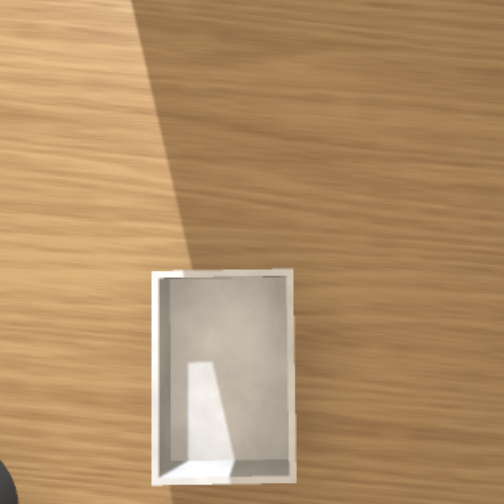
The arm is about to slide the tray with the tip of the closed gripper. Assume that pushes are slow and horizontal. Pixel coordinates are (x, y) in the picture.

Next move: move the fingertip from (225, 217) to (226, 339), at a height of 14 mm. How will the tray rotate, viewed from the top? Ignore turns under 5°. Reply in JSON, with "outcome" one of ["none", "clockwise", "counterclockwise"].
{"outcome": "none"}
